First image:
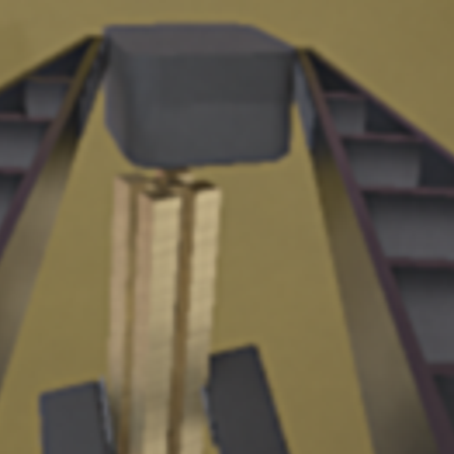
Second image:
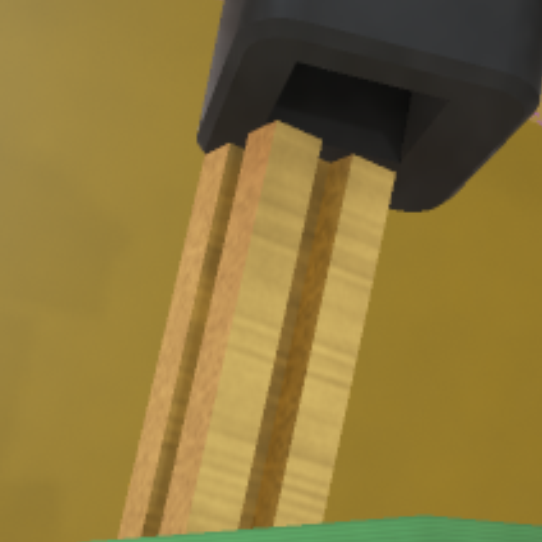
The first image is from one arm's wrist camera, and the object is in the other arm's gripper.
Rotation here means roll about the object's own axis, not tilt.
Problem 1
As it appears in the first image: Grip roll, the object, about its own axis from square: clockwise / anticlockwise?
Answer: anticlockwise
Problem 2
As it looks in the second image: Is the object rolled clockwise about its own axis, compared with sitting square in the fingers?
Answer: yes
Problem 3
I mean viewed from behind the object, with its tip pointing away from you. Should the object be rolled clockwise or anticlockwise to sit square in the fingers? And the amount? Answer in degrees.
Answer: anticlockwise, 26 degrees
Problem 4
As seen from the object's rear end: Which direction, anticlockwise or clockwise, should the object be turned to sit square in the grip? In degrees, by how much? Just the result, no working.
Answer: anticlockwise, 26 degrees
